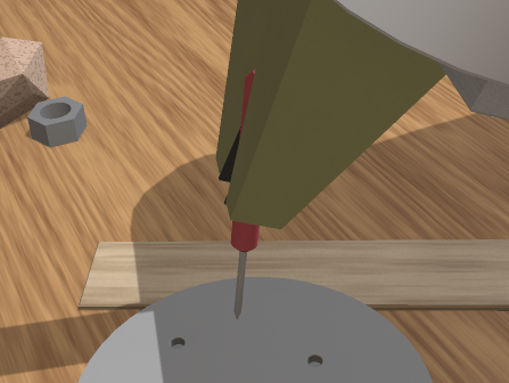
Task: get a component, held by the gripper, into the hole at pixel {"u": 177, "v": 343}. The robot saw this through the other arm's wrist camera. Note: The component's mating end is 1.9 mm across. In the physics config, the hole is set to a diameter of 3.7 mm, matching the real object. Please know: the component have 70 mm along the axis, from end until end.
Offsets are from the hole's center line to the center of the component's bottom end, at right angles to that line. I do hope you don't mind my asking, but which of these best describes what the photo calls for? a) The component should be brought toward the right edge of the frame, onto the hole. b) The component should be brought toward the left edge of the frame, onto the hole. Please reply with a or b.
b

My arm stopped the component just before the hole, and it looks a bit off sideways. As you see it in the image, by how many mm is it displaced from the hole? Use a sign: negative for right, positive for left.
-15.7 mm

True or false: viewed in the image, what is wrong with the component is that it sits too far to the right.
True

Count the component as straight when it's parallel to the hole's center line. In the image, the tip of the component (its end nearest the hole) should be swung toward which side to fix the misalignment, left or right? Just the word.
right

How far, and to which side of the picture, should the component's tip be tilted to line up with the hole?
8° to the right

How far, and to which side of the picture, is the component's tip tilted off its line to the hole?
8° to the left
